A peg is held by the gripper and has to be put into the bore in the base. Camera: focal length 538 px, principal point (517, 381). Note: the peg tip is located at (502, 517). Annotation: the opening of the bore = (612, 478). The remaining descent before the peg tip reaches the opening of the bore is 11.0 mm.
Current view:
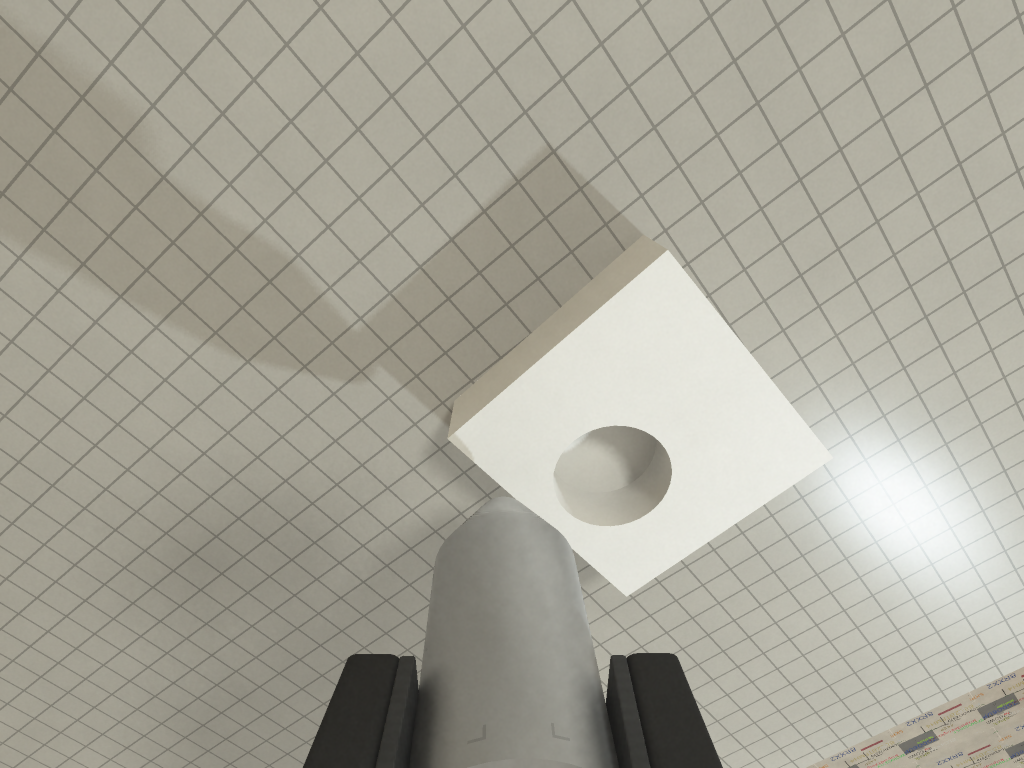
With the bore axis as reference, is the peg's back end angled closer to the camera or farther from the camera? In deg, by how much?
0°
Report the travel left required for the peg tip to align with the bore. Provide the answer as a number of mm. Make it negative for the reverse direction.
-29.0
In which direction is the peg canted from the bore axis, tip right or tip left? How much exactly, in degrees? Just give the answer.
1° left
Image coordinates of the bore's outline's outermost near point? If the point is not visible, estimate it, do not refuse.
(606, 426)
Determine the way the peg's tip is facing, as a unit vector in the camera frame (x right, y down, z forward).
[-0.05, -0.40, 0.92]
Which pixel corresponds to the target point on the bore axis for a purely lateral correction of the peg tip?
(621, 503)
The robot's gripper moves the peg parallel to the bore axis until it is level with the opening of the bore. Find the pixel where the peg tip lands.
(502, 490)
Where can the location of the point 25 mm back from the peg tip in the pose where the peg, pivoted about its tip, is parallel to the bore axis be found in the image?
(503, 595)
